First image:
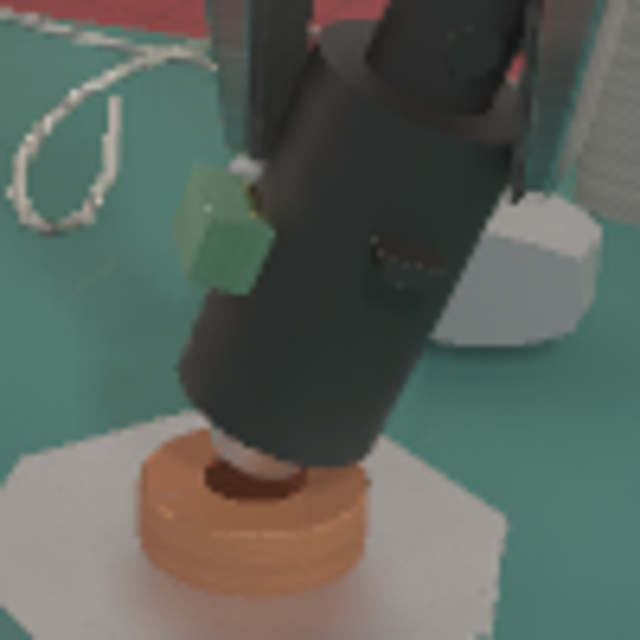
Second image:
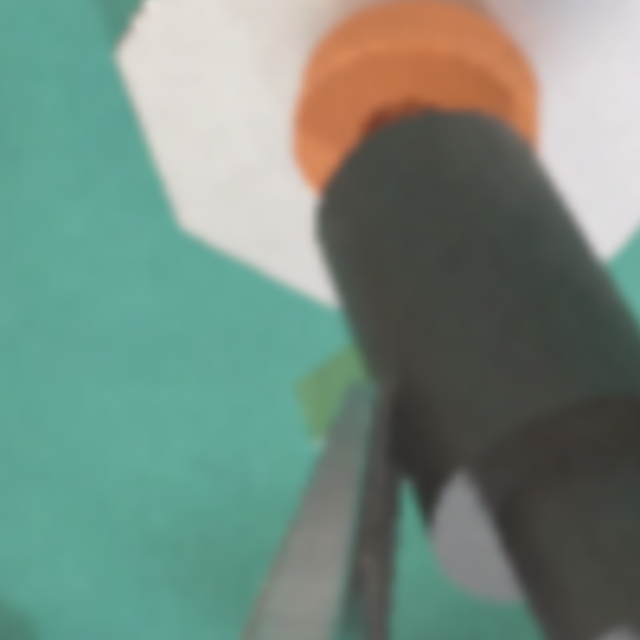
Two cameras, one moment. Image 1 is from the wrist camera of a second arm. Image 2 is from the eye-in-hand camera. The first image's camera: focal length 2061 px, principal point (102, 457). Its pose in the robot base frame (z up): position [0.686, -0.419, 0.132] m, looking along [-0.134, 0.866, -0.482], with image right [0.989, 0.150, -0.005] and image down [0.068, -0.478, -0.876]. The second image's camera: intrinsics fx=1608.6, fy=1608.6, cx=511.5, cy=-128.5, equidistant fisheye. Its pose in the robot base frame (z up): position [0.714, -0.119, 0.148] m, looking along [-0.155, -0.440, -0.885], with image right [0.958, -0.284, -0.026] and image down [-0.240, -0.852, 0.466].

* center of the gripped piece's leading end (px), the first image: (255, 448)
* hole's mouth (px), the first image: (254, 475)
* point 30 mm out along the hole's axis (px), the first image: (262, 231)
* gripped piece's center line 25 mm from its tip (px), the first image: (339, 268)
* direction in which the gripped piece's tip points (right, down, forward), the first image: [-0.32, 0.77, 0.56]
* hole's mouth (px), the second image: (414, 148)
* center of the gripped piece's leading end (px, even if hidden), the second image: (411, 168)
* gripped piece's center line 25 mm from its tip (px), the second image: (487, 324)
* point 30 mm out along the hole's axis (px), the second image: (389, 351)
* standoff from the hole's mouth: 3.5 mm
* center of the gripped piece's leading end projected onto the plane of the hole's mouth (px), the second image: (414, 148)
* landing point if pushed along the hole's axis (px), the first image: (254, 475)

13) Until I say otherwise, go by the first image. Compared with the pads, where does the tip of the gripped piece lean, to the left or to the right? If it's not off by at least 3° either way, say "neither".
left

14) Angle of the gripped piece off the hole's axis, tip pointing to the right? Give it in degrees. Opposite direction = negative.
-19

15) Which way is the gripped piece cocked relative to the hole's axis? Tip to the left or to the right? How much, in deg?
19° left

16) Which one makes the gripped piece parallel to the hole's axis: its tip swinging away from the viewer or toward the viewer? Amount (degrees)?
5° toward

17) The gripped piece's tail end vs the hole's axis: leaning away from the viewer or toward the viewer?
toward
